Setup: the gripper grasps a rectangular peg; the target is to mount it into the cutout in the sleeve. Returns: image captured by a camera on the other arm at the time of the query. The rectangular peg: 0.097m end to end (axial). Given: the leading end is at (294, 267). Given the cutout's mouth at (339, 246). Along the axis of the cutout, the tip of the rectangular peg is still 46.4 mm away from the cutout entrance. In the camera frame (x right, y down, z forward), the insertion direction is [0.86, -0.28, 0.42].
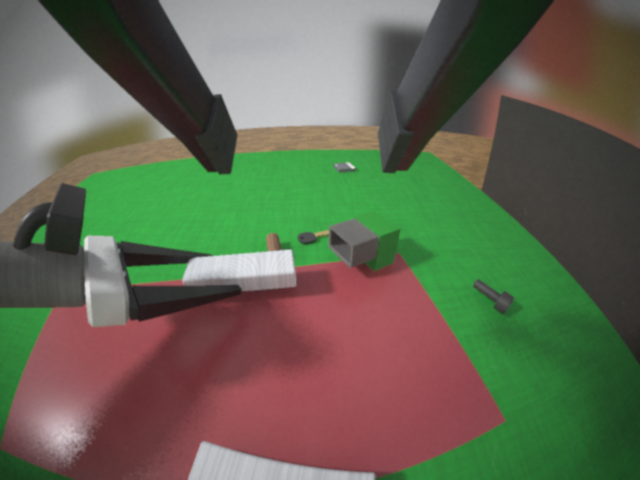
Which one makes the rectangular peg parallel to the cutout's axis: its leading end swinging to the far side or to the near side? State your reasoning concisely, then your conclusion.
If it were straight, the rectangular peg would be seen about 72° from end-on
It's seen about 88° from end-on
Its rear end leans 88 - 72 = 16° to the far side, so its leading end points to the near side
Answer: far side

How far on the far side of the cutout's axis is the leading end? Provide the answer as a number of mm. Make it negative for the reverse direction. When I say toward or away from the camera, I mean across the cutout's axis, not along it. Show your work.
Leading end at (294, 267), cutout at (339, 246)
Gap along the axis ≈ 46.4 mm
Pushed straight in, it lands at (338, 251)
Its miss has a component of 2.6 px to the far side
Scale that way ≈ 0.5 px/mm
Offset = 2.6 / 0.5 = 5.2 mm
Answer: 5.2

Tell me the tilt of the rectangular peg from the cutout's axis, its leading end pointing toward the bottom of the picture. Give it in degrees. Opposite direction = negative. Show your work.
Leading end at (294, 267)
50 mm back along its center line: (237, 272)
If it were straight, that would be at (240, 286)
The difference has a component of 14.2 px toward the top of the picture
At about 1.18 px/mm, that's 14.2 / 1.18 = 12.0 mm
Its rear end leans asin(12.0 / 50) = 14° that way, so its leading end points toward the bottom of the picture
Answer: 14

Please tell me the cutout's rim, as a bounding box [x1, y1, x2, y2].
[330, 229, 350, 264]

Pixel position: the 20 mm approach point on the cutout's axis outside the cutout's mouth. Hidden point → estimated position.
(321, 253)
